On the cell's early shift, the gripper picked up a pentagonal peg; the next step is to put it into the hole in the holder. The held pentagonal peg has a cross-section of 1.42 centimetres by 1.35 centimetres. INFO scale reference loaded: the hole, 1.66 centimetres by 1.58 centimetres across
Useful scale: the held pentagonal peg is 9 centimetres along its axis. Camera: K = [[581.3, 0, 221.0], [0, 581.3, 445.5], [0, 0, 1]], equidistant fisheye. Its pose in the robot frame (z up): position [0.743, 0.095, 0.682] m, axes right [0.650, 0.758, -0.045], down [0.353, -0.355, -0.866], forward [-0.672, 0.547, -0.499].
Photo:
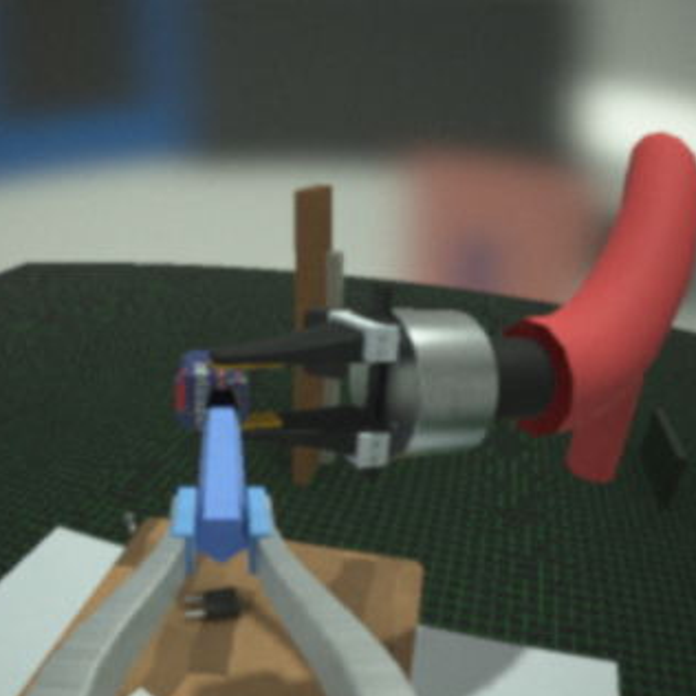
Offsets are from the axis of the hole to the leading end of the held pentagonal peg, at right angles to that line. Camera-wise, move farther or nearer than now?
Farther
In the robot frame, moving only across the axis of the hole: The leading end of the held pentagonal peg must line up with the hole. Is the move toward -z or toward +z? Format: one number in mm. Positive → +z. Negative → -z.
-5
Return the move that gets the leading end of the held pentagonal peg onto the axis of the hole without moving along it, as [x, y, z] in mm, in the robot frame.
[0.4, -0.7, -4.9]
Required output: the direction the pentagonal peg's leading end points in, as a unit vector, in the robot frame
[-0.75, 0.64, -0.15]
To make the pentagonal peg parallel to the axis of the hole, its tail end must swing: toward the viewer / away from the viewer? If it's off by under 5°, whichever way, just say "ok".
ok
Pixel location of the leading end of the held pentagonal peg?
(221, 423)
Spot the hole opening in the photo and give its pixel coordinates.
(221, 403)
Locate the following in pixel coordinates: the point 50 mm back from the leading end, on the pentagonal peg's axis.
(221, 474)
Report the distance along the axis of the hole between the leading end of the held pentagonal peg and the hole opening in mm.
Hard to tell at this size: roughly 35 to 63 mm. A closer look would settle it.
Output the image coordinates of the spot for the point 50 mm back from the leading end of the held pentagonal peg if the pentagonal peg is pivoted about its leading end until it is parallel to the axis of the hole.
(221, 474)
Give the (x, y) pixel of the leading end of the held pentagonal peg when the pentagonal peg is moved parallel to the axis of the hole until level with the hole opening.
(221, 393)
